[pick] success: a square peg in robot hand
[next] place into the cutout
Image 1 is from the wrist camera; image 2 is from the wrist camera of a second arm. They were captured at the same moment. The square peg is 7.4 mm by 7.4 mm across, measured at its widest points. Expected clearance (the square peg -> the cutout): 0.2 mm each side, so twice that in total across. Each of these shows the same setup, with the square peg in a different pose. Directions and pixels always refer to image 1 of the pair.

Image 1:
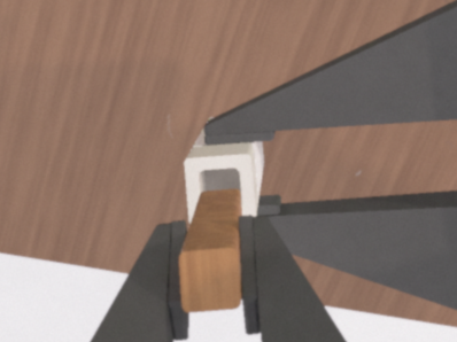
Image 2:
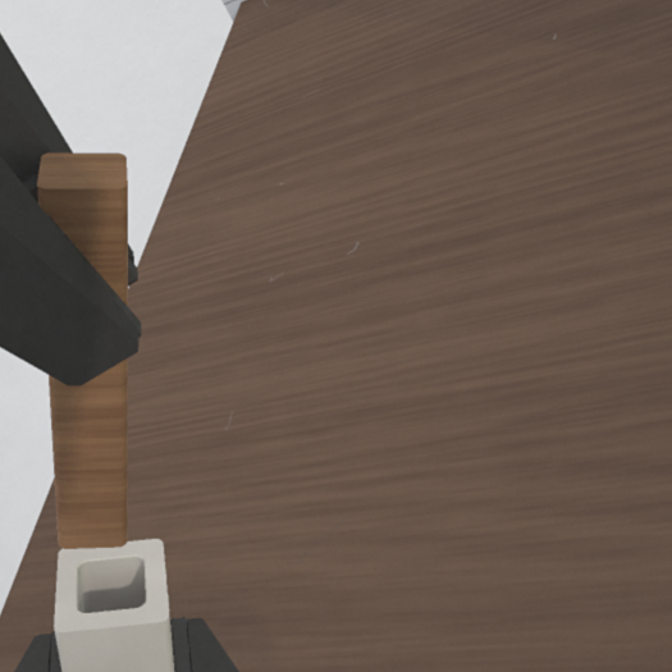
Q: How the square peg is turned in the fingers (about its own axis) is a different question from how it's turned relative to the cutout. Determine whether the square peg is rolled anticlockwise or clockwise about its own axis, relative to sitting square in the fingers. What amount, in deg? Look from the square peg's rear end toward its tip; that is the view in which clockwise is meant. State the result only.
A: 0.0°
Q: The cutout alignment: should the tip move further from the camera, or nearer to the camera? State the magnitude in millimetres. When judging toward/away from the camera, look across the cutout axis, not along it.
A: 1 mm nearer
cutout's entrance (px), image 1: [220, 190]

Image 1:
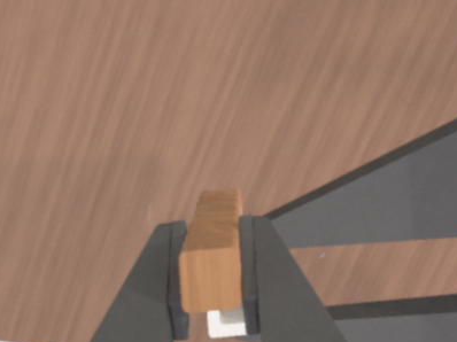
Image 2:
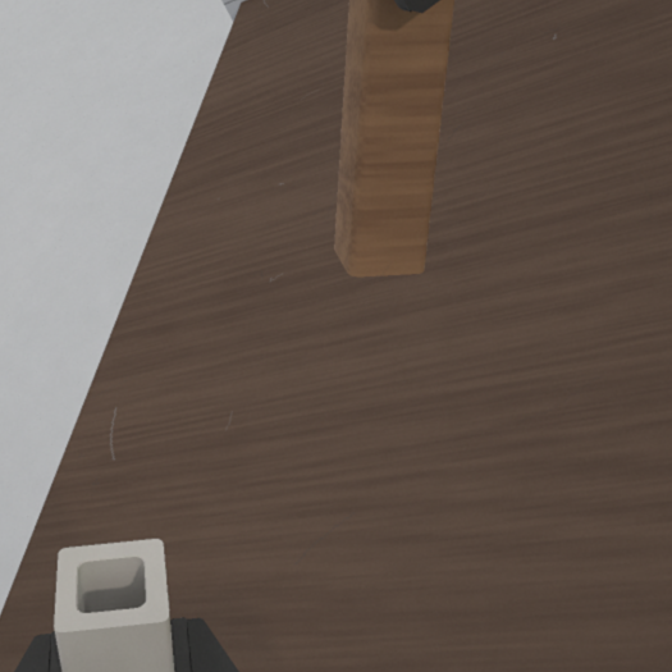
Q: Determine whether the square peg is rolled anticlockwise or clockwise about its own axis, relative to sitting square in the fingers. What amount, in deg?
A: 0.0°
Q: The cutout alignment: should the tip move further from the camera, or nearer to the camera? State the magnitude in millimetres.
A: 30 mm further
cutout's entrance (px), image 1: [236, 305]

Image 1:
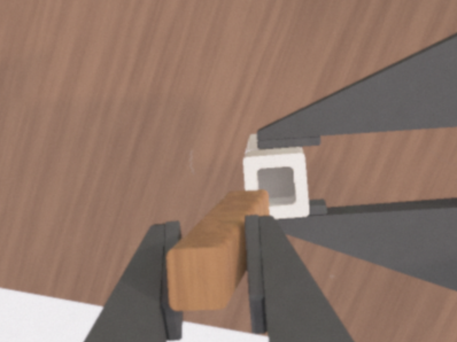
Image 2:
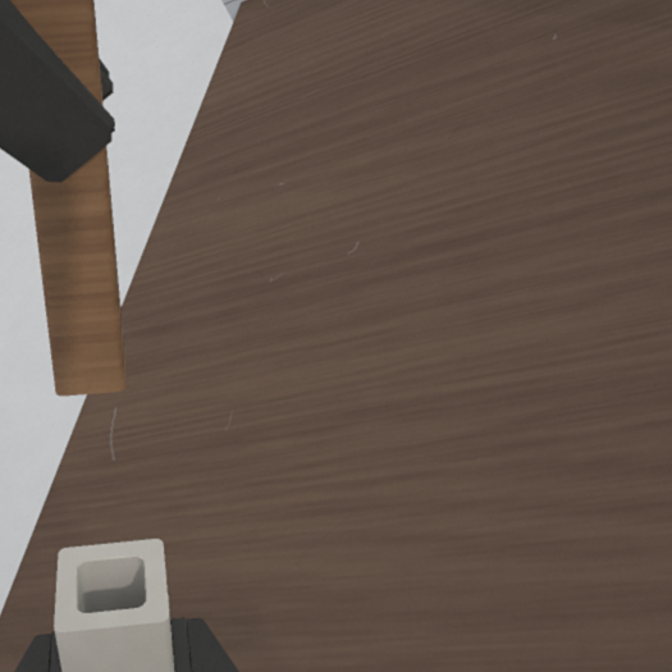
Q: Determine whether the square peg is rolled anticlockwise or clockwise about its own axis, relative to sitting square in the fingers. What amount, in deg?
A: 0.1° clockwise
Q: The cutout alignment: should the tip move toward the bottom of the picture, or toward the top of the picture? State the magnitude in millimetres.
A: 0 mm
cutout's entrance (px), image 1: [276, 186]

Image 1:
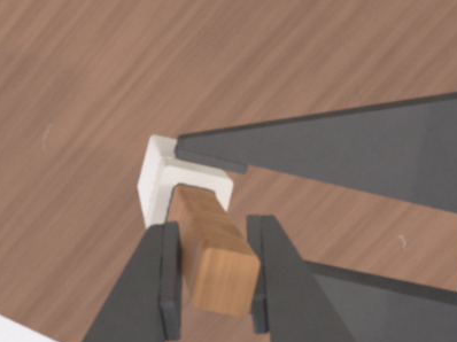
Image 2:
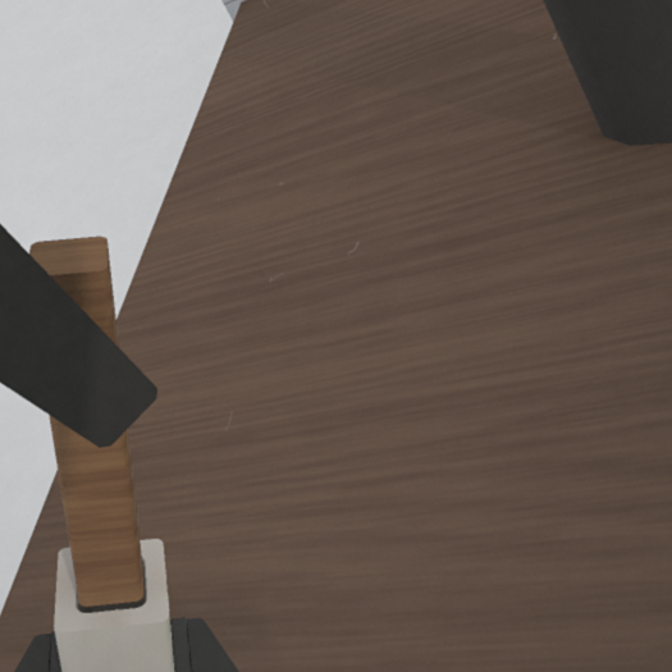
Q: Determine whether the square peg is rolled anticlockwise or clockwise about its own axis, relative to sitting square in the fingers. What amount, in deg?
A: 18.3° clockwise
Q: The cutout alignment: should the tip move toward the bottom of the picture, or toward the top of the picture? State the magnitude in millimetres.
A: 0 mm
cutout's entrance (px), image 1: [190, 208]
